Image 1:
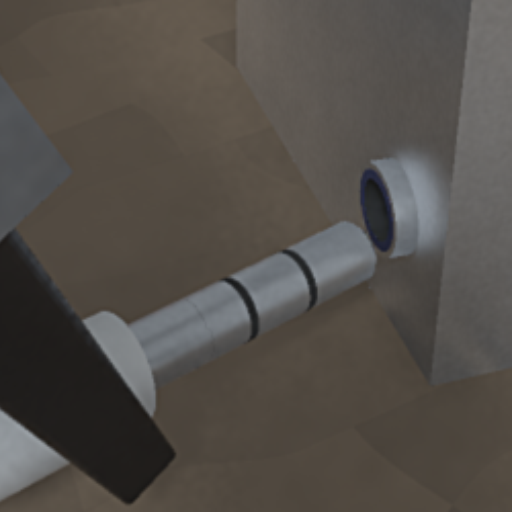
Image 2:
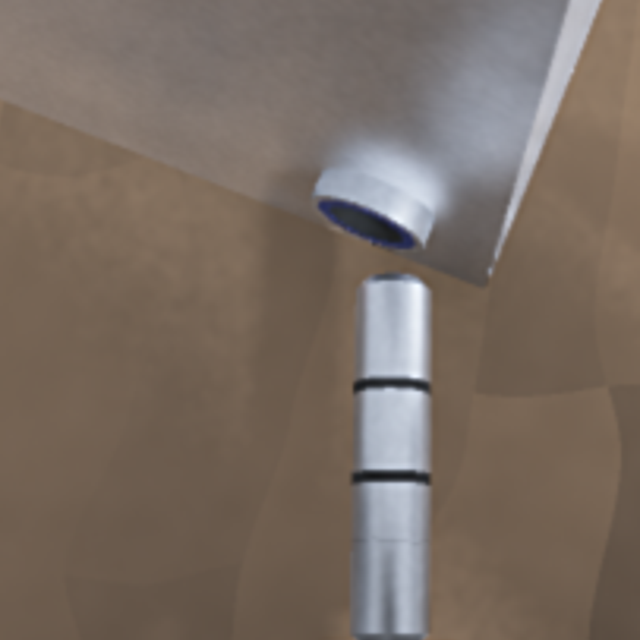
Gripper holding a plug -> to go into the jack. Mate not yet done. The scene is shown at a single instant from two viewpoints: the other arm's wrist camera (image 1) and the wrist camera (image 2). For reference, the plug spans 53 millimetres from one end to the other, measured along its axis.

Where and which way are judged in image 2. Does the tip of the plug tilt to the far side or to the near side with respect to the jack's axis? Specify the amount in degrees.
5° to the far side

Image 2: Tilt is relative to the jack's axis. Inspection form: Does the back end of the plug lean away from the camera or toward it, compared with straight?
The back end leans 5° toward the camera.
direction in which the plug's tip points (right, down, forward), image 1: [0.78, -0.22, 0.58]
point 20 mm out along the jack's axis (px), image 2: [272, 442]
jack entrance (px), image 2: [366, 224]
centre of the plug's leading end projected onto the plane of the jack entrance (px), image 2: [407, 245]
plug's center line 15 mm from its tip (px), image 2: [391, 455]
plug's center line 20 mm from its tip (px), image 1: [209, 323]
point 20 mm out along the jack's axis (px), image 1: [198, 242]
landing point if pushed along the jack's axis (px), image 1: [389, 241]

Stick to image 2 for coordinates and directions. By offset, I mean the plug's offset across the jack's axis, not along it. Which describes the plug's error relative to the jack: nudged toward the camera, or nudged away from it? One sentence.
It's nudged away from the camera.
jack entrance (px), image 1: [376, 209]

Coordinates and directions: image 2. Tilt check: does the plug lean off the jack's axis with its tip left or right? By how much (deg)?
21° left

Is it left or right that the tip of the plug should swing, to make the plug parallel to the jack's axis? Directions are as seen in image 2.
right
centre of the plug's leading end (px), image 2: [393, 280]
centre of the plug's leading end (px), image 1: [360, 247]

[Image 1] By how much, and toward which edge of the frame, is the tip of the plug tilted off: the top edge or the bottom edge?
12° toward the top edge

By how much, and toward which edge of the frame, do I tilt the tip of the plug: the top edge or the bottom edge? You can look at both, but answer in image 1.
12° toward the bottom edge
